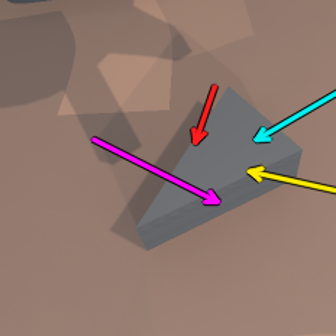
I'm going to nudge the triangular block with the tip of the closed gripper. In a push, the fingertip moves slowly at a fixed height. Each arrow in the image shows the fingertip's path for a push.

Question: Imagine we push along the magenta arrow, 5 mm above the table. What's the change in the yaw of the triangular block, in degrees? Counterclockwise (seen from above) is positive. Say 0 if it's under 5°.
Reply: 43
